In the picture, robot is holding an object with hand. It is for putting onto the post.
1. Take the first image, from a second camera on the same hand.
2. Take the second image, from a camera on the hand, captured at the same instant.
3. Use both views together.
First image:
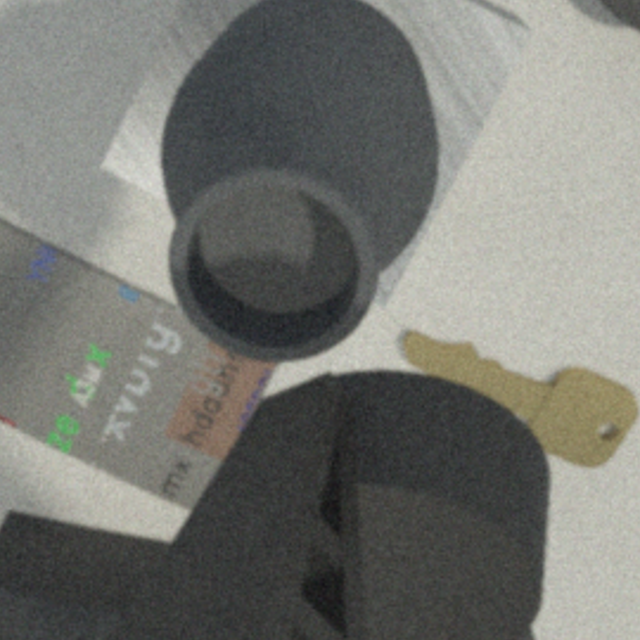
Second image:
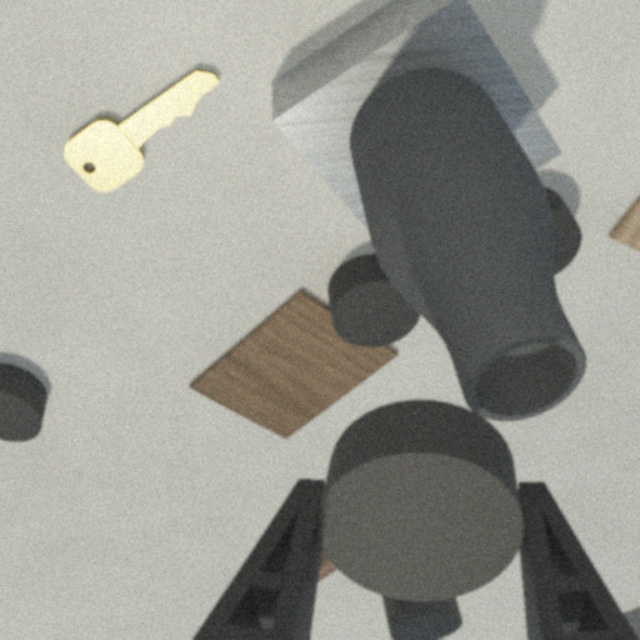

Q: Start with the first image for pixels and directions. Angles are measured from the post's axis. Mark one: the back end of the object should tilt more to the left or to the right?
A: right
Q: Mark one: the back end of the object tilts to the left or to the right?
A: left
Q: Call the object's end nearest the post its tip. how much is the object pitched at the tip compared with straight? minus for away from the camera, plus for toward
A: +21°
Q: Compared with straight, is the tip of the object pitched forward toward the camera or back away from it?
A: The tip is pitched forward toward the camera.
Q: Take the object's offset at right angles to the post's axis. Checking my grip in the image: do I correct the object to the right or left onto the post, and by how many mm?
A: Left, 13.4 mm
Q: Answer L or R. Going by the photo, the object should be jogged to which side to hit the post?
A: L
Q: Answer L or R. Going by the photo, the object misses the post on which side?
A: R
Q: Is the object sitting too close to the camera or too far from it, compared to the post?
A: Too far
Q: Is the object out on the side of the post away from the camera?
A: Yes
